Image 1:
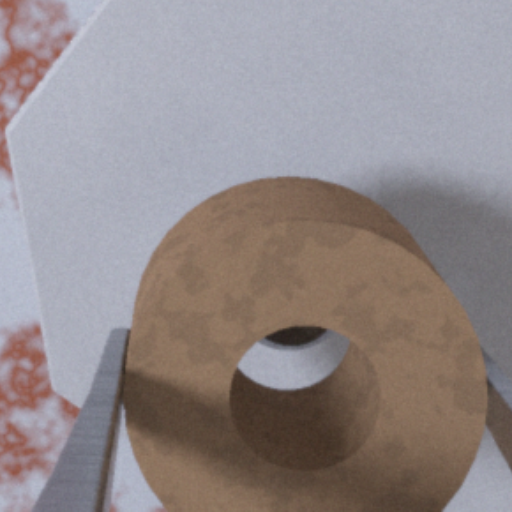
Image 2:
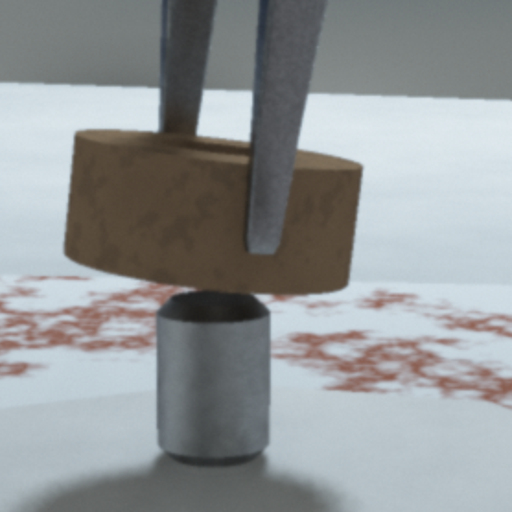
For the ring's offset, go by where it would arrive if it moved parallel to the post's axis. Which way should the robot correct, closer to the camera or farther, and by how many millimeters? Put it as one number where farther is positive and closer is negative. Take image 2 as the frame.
-0.8 mm

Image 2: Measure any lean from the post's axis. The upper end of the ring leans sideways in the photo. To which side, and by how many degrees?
Right, 6°

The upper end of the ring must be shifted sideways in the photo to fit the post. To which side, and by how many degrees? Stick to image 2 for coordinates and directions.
Left, 6°

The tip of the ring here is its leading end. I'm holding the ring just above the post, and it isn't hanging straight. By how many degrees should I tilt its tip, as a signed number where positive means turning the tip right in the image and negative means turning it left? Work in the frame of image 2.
6°

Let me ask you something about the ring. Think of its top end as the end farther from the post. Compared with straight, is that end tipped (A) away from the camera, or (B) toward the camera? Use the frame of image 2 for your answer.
A

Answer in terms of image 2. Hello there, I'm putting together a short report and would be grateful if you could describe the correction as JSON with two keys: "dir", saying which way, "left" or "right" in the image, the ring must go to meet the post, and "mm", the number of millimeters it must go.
{"dir": "right", "mm": 1.0}

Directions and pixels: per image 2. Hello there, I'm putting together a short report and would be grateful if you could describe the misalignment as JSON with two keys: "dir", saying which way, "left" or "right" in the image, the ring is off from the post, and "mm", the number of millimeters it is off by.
{"dir": "left", "mm": 1.0}
